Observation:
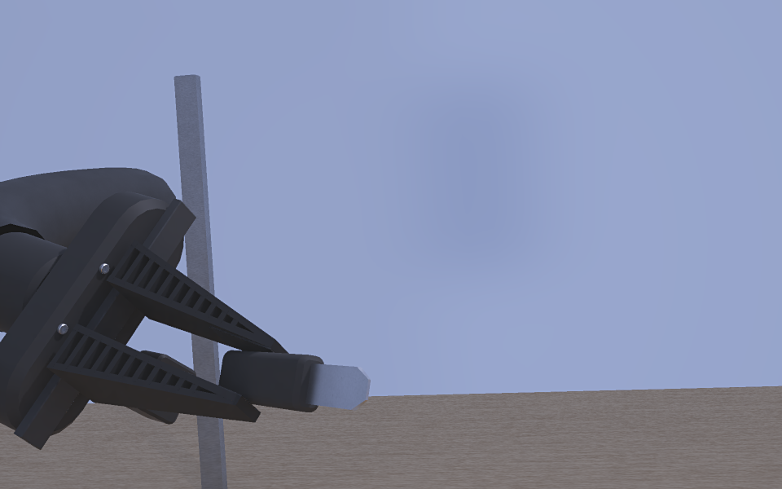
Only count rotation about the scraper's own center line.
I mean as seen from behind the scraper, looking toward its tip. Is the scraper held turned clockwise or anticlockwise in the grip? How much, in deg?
clockwise, 24.5 degrees
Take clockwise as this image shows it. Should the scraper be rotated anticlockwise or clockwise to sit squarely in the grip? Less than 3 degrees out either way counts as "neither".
clockwise
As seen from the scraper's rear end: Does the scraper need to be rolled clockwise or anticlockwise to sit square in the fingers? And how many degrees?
anticlockwise, 24.5 degrees
